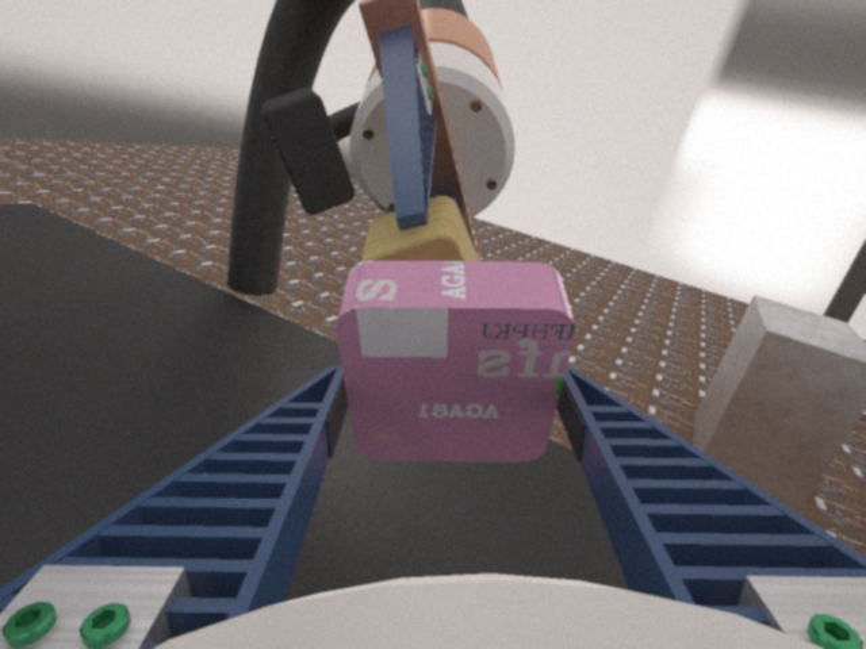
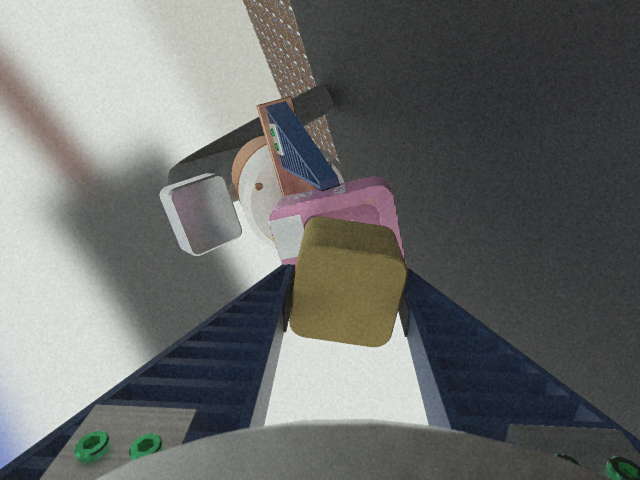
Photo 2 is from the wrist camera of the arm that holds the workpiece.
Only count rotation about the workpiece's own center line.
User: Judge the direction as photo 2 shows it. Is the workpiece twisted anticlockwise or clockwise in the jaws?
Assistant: Clockwise

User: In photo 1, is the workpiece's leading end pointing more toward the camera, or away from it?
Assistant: Toward

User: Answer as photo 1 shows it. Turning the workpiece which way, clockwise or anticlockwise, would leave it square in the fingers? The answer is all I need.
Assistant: Clockwise

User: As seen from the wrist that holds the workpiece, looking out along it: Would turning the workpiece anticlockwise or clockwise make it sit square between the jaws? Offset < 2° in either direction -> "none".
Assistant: Anticlockwise

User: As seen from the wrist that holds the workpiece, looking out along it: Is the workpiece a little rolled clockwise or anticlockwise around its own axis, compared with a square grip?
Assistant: Clockwise
